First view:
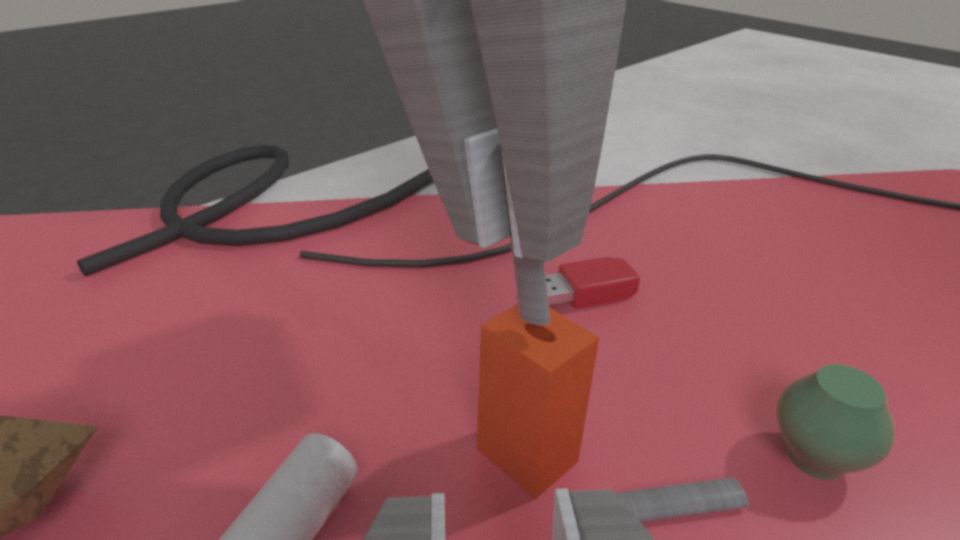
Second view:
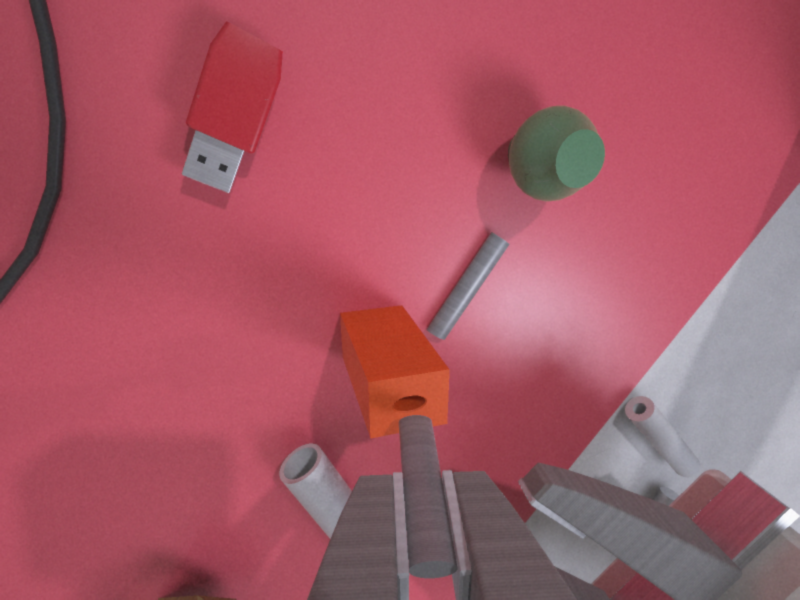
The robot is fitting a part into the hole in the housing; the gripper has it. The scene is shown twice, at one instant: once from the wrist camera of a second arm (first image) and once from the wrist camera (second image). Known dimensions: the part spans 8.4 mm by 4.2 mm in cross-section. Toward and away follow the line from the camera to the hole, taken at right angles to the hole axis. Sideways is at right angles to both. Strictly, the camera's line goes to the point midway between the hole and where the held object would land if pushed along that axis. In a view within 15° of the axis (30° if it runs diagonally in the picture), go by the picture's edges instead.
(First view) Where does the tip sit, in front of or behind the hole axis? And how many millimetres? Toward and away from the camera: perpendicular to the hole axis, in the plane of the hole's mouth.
1.6 mm in front
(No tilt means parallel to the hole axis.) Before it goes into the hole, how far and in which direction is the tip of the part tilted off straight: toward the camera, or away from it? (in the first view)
8.7° toward the camera
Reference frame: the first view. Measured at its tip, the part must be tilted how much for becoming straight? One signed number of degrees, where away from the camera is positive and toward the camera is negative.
+8.7°
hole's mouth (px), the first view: (539, 331)
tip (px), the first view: (534, 318)
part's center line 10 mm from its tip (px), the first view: (530, 278)
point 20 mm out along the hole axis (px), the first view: (546, 258)
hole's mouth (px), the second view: (409, 404)
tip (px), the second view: (415, 422)
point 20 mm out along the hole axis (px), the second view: (436, 456)
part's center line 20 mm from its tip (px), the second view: (422, 482)
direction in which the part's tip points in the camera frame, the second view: [-0.05, -0.38, 0.92]
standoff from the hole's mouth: 4.7 mm
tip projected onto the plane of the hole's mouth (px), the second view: (409, 410)
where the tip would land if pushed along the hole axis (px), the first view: (533, 334)
